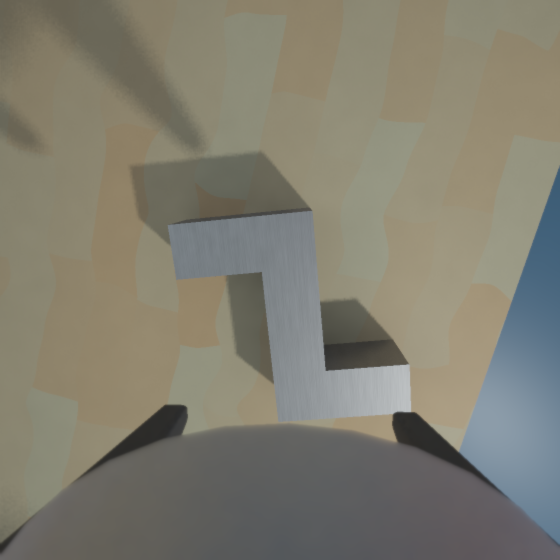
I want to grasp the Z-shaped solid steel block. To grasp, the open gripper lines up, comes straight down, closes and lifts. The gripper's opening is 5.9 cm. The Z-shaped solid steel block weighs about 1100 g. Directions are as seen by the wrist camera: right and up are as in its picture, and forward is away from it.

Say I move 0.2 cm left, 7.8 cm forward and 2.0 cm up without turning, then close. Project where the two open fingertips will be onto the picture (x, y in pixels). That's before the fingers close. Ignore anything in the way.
(219, 318) and (342, 321)

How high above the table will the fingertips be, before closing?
2.1 cm

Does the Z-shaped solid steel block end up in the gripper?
Yes.
